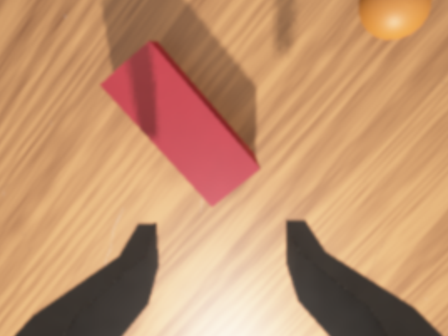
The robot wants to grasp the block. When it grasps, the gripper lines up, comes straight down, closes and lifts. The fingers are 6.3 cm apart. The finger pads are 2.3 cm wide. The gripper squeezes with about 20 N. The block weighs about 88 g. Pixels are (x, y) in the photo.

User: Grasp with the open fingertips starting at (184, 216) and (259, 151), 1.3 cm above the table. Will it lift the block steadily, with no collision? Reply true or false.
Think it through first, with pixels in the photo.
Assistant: Way in: clear.
The fingers overlap it by 1.5 cm from their tips.
Width at the pads: 3.7 cm
Once gripped, the pads press on it head-on.
Weight: about 88 g
Center of mass: (184, 122), 4.3 cm horizontally from the middle of where it's gripped
The pads can hold that.
Answer: true
